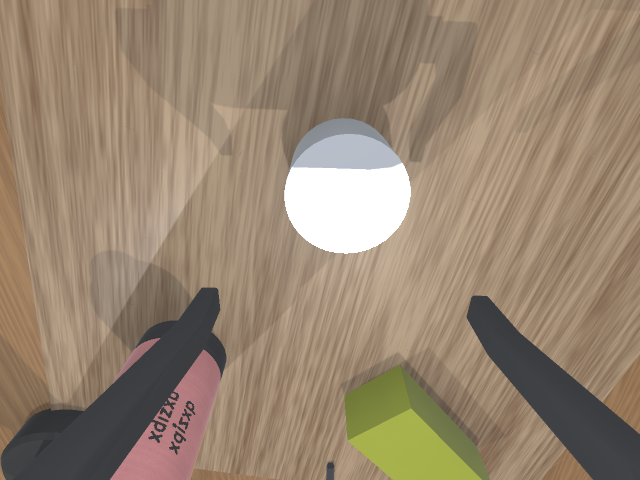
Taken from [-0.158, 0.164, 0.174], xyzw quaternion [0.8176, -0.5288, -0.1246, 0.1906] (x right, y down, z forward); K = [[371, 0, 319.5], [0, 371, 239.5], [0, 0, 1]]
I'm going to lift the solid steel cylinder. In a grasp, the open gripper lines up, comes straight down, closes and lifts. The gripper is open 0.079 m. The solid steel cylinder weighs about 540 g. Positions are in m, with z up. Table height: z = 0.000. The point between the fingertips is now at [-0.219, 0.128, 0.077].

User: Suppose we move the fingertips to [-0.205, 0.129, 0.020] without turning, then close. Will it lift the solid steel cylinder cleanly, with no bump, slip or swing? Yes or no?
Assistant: Yes

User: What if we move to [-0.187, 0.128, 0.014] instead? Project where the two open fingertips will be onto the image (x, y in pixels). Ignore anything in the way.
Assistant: [277, 156] and [459, 163]

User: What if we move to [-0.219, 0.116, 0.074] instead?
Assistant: [257, 306] and [496, 313]

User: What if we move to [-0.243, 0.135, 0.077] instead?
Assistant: [179, 346] and [412, 352]

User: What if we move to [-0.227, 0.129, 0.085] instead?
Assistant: [204, 332] and [461, 340]

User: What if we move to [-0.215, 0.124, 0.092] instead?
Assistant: [226, 324] and [507, 332]

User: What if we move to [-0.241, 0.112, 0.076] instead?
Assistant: [245, 360] and [470, 366]

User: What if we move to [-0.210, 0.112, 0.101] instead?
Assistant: [268, 348] and [574, 356]

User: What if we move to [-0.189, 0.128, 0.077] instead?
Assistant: [251, 220] and [528, 229]
